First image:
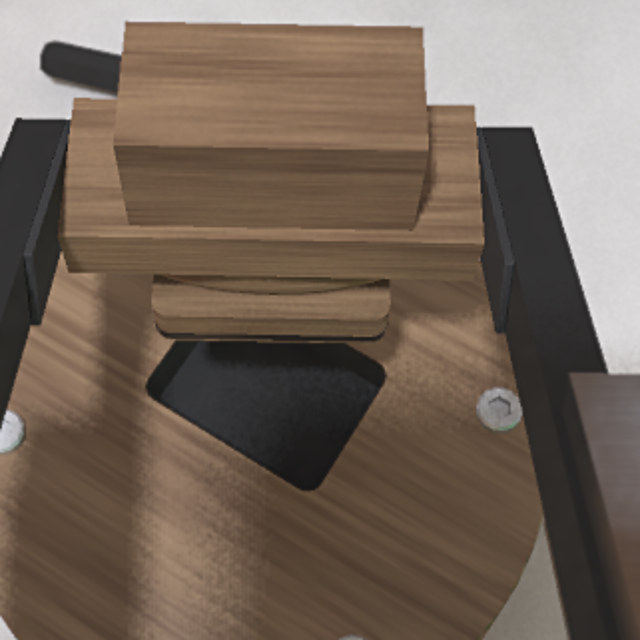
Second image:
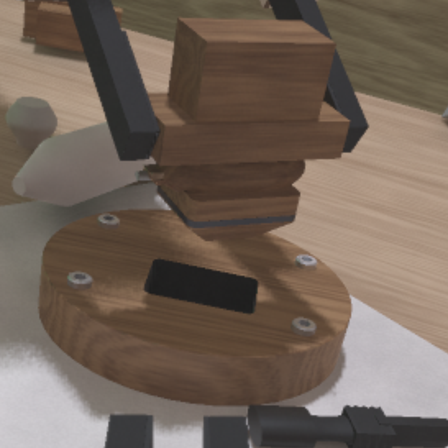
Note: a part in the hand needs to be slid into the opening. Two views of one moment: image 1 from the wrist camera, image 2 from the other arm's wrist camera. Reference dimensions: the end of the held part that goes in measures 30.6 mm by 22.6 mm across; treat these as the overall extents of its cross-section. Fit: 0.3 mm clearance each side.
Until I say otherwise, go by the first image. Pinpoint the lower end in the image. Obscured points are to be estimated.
(272, 286)
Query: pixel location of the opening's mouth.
(265, 380)
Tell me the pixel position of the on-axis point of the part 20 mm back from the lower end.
(272, 217)
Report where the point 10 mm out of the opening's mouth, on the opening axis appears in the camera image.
(262, 357)
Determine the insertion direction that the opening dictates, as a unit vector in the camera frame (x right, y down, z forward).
[0.04, 0.46, 0.89]
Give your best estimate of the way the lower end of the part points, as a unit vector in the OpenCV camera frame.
[0.00, 0.50, 0.87]
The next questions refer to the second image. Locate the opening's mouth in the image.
(202, 285)
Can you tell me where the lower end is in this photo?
(221, 229)
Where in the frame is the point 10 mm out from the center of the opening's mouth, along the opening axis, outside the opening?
(208, 252)
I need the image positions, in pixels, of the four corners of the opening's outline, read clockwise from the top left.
(154, 257), (259, 279), (254, 315), (141, 292)
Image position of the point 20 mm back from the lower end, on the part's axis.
(234, 155)
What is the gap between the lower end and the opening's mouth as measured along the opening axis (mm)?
19.9
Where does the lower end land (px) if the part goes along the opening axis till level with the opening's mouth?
(207, 297)
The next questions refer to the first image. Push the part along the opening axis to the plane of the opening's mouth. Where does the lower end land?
(277, 338)
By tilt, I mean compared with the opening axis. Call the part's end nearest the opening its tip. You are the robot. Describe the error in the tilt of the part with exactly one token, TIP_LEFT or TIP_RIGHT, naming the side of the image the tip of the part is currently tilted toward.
TIP_LEFT
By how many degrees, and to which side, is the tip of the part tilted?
3° to the left
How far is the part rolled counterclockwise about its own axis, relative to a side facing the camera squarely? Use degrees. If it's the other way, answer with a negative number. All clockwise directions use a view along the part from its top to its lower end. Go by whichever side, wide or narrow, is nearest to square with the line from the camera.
-1
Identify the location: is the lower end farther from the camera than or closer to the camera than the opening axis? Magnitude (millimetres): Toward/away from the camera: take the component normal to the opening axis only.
6.5 mm farther
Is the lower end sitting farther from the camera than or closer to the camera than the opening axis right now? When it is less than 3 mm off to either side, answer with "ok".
Farther
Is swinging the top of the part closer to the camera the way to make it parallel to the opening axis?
Yes
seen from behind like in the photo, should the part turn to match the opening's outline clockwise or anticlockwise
clockwise
